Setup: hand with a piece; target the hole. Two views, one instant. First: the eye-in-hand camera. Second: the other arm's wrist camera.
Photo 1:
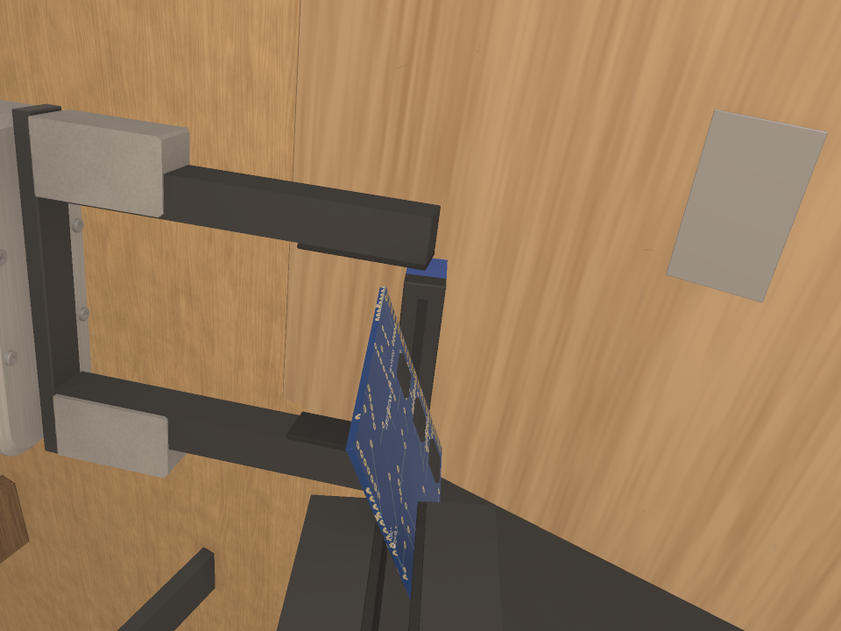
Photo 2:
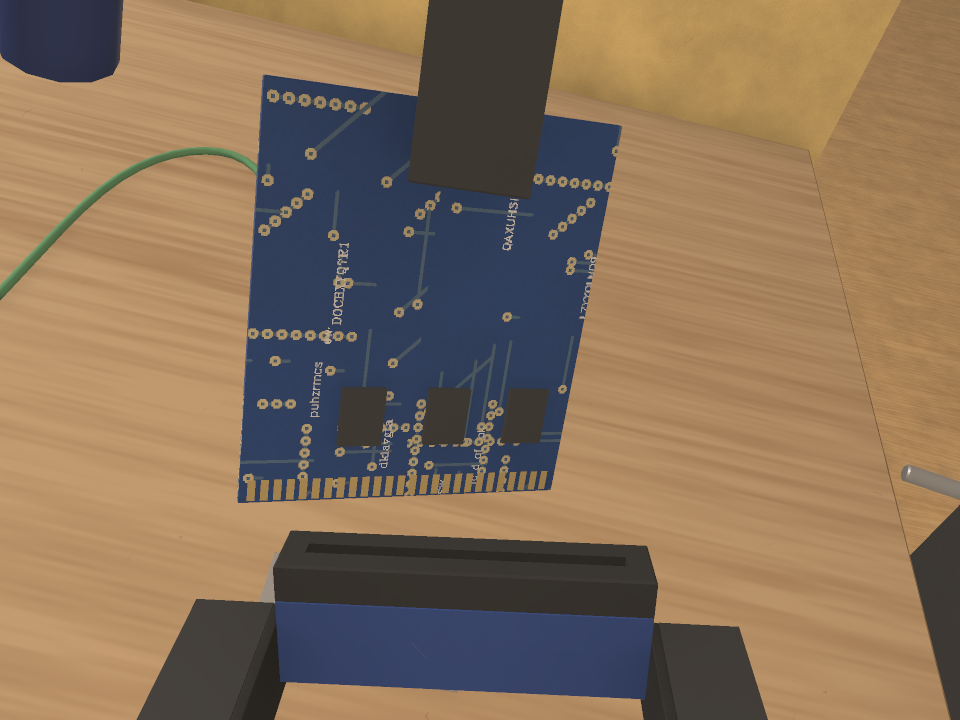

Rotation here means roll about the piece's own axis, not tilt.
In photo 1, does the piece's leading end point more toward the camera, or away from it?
away

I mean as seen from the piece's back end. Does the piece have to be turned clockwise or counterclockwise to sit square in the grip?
clockwise

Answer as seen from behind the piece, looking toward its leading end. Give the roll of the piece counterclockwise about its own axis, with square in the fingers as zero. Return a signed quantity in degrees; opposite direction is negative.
18

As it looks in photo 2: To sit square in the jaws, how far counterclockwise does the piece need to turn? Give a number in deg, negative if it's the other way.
-18

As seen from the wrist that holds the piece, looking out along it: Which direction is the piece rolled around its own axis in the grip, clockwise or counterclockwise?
counterclockwise
